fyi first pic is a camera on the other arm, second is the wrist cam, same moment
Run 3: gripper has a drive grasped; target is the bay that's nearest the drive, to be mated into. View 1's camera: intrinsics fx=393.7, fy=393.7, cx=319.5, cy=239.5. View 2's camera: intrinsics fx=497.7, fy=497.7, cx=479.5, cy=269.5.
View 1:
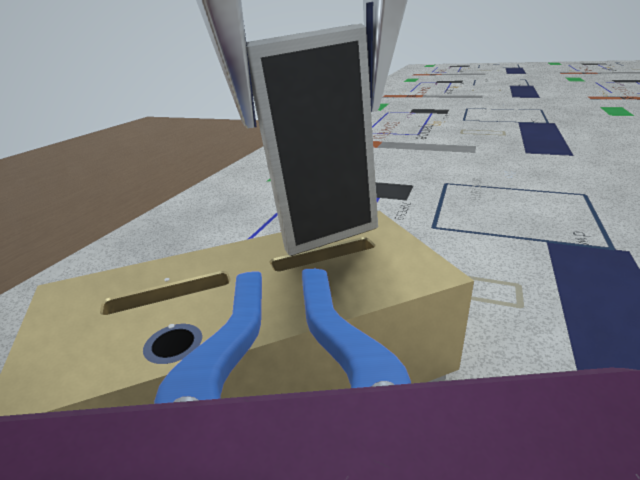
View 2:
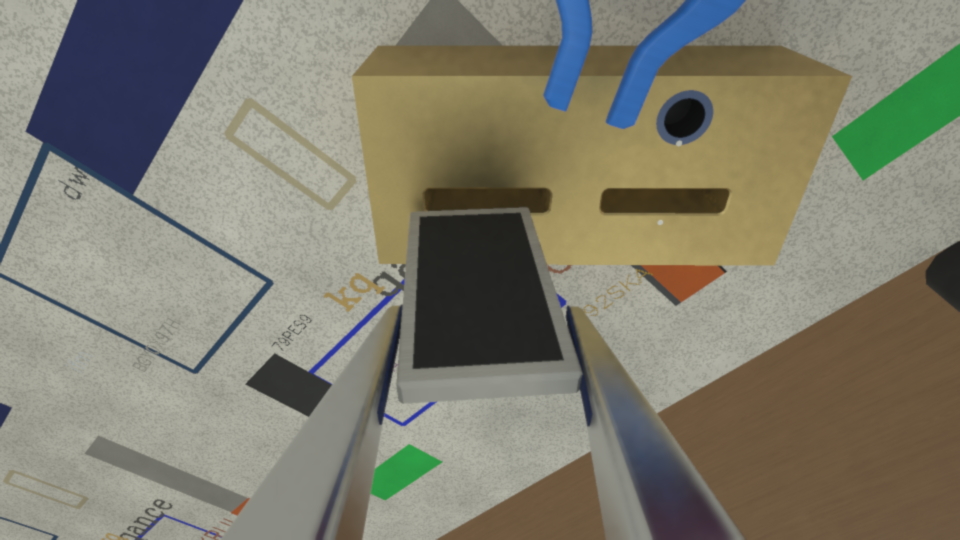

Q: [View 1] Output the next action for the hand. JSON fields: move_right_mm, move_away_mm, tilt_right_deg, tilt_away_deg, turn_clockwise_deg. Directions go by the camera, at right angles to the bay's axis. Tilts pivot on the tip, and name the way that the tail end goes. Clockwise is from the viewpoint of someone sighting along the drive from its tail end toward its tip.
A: {"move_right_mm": -4.2, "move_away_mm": -7.0, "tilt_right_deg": 5, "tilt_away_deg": 2, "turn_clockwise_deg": 0}
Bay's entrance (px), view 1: (323, 253)
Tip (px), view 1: (332, 239)
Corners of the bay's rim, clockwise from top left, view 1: (269, 260), (365, 237), (376, 246), (276, 271)
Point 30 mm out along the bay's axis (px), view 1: (320, 189)
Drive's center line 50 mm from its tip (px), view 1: (318, 130)
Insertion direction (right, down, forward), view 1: [0.05, 0.88, 0.48]
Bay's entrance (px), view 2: (487, 201)
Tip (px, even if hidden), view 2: (469, 216)
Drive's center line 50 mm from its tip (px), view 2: (479, 300)
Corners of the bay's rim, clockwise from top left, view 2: (423, 189), (551, 189), (549, 213), (425, 213)
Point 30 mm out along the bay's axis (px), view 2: (487, 244)
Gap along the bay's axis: 2.7 mm
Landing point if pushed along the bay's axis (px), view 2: (470, 213)
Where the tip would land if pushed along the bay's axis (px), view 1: (332, 245)

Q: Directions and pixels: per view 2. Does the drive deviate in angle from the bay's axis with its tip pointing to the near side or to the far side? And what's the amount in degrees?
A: 0 deg
